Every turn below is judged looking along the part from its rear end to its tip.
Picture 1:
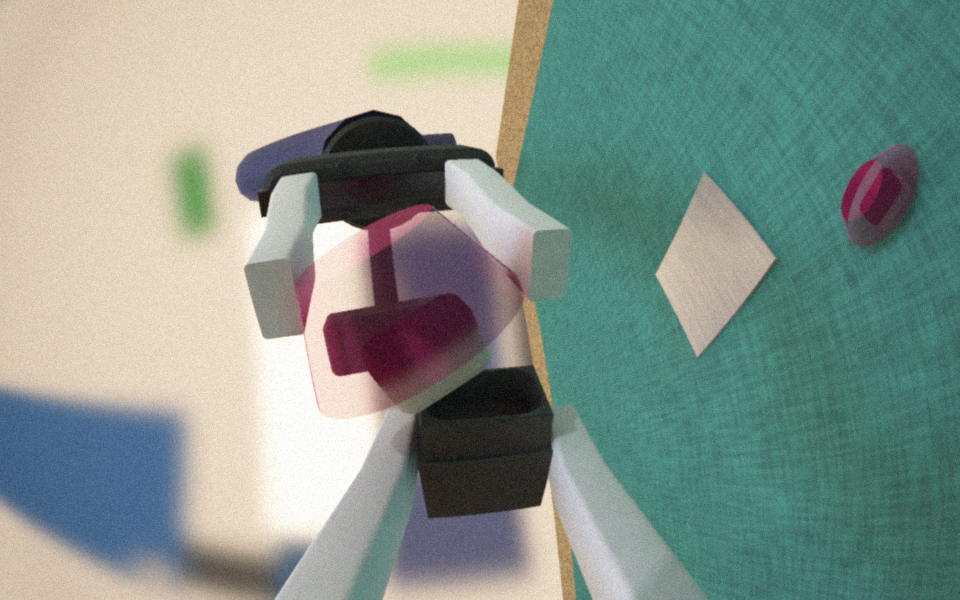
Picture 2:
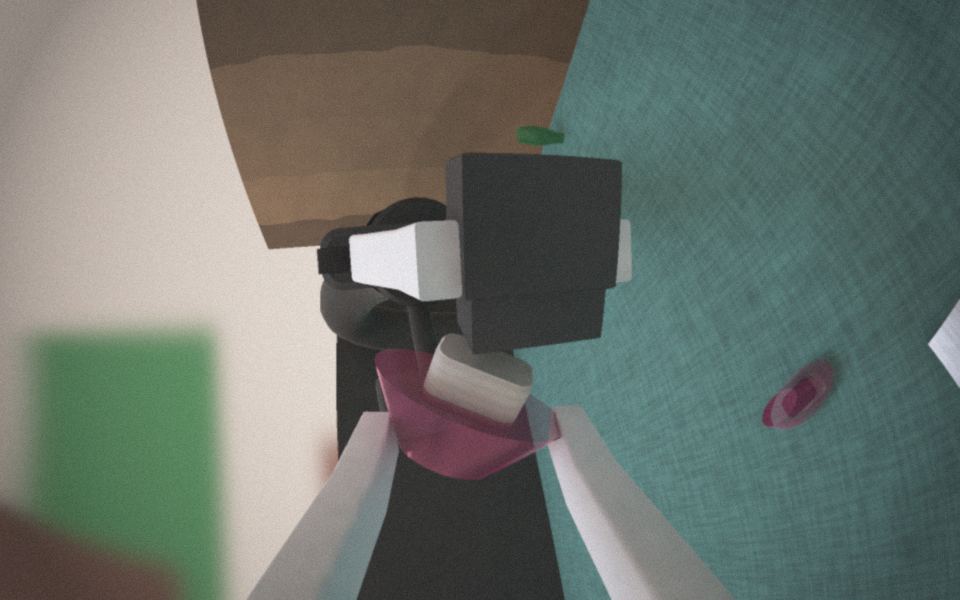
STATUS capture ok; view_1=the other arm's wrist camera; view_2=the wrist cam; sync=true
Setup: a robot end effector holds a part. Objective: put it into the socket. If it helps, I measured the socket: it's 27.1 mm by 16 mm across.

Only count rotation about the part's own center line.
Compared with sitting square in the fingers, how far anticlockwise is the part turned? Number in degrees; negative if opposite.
+11.9
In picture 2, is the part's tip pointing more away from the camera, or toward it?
Toward
